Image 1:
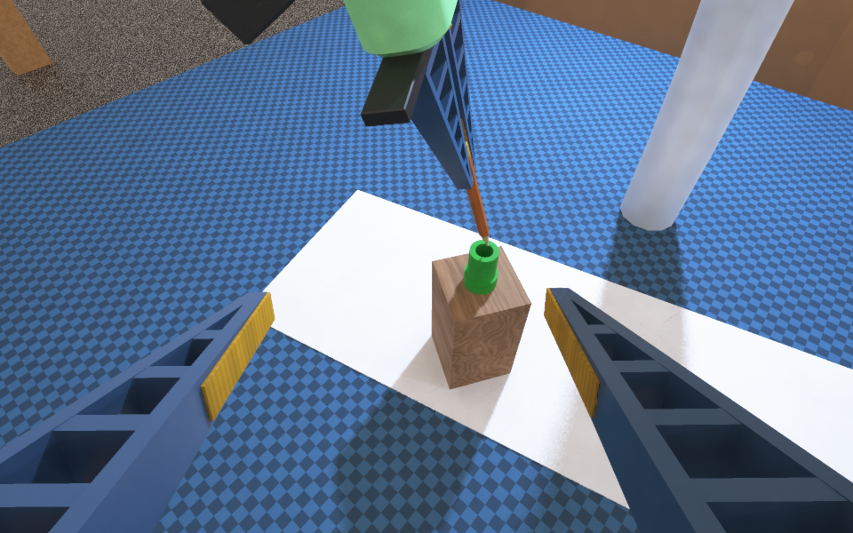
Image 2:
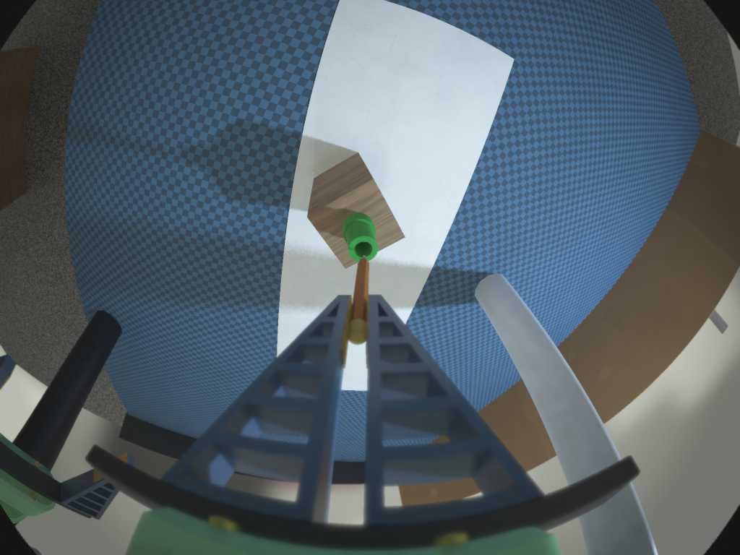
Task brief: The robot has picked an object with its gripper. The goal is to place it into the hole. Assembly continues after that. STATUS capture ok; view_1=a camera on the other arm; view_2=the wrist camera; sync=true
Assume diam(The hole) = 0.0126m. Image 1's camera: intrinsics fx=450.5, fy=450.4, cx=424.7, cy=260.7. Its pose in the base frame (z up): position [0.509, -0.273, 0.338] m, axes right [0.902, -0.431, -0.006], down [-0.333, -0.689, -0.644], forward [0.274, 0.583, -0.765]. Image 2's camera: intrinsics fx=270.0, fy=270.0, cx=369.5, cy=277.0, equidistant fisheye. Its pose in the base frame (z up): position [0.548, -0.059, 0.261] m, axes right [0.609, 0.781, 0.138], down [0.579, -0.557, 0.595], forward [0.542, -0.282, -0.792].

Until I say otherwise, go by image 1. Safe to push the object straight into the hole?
Not yet. Swing the object's rear end 14° to the right and 8° further from the camera, pivoting on its leading end. Then push it straight in.
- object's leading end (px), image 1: (487, 245)
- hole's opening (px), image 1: (484, 250)
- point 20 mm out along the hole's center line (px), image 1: (487, 230)
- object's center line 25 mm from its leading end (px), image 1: (481, 223)
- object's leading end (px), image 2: (364, 255)
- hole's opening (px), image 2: (363, 249)
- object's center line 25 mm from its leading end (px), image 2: (363, 269)
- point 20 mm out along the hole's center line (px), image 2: (367, 266)
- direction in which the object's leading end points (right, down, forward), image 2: [0.01, -0.40, 0.92]
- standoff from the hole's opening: 5.4 mm
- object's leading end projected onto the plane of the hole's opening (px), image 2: (363, 251)
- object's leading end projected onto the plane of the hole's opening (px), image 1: (486, 250)
